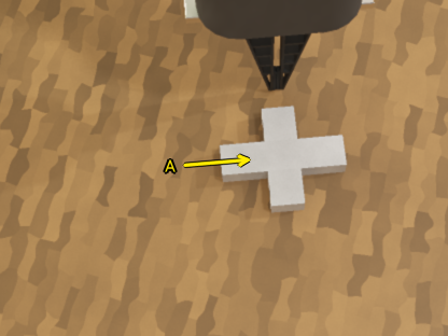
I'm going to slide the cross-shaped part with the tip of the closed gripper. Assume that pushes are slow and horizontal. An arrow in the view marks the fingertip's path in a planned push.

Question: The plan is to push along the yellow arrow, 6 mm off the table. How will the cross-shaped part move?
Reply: It slides along with almost no turn.
